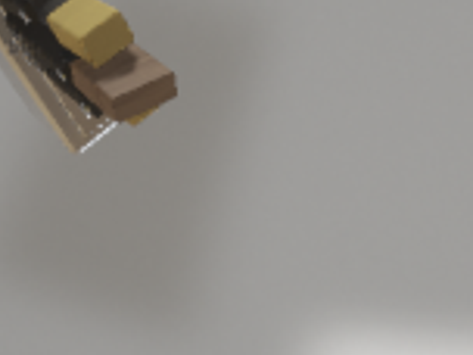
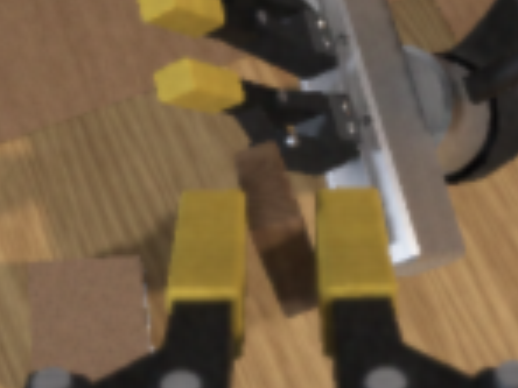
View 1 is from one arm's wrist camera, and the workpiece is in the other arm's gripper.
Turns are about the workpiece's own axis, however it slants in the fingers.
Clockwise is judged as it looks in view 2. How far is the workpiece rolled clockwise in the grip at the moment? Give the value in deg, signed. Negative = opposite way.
-17
